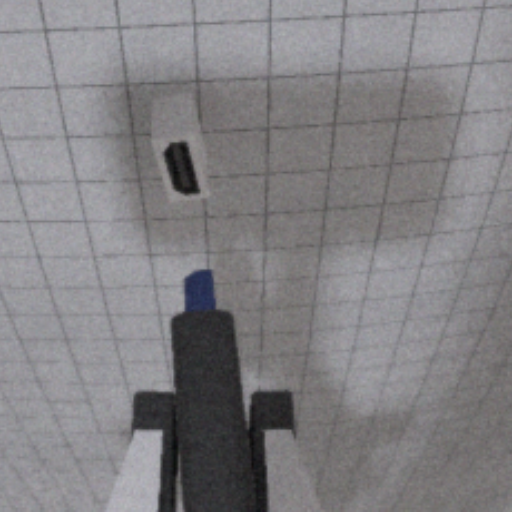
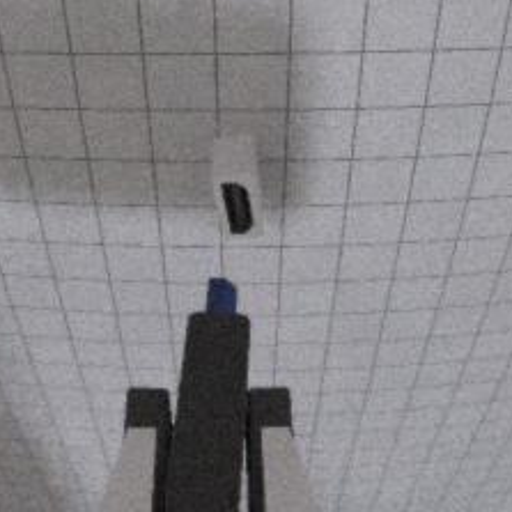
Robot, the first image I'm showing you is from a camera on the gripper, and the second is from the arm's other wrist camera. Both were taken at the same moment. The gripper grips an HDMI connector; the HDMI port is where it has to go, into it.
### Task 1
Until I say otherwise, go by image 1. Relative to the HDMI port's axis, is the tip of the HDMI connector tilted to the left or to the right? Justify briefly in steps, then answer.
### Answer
Tip at (198, 292)
30 mm back along its center line: (214, 467)
If it were straight, that would be at (204, 465)
The difference has a component of 9.4 px to the right
At about 7.31 px/mm, that's 9.4 / 7.31 = 1.3 mm
Its tail end leans asin(1.3 / 30) = 2° that way, so its tip points to the left
Answer: Left
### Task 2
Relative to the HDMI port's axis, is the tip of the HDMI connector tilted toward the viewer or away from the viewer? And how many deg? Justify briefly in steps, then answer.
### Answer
If it were straight, the HDMI connector would be seen about 56° from end-on
It's seen about 59° from end-on
Its tail end leans 59 - 56 = 3° away from the viewer, so its tip points toward the viewer
Answer: 3° toward
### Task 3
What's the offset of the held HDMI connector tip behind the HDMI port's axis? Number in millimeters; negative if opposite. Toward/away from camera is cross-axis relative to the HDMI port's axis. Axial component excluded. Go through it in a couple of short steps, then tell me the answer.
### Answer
Image 1: tip at (198, 292), HDMI port at (181, 169)
Image 2: tip at (222, 304), HDMI port at (238, 208)
Let g be the gap along the axis, d the offset away from image 1's camera, and s the offset to the right in image 1
s ≈ 2.4 mm
In image 1 it looks 20.0 mm out along the axis: 0.73 g + 0.68 d - 0.01 s = 20.0
In image 2 it looks 15.7 mm out along the axis: 0.73 g - 0.68 d - 0.02 s = 15.7
Solving: g = 24.5 mm, d = 3.1 mm
Answer: 3.1
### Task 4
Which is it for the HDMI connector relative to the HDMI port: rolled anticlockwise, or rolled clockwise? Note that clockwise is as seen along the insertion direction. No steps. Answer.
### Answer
Clockwise
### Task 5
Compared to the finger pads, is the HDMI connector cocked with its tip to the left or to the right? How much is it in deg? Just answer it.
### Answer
5° left
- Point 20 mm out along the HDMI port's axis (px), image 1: (182, 259)
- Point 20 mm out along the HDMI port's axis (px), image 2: (237, 294)
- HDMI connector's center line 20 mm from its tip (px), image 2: (213, 409)
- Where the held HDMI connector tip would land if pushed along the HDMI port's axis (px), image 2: (225, 197)
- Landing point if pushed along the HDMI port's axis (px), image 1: (194, 180)
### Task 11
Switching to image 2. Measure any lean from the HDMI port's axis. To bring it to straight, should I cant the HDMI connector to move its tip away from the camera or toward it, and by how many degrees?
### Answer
Tip toward the camera, 2°
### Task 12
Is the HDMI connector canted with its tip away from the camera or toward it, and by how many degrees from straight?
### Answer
Tip away from the camera, 2°
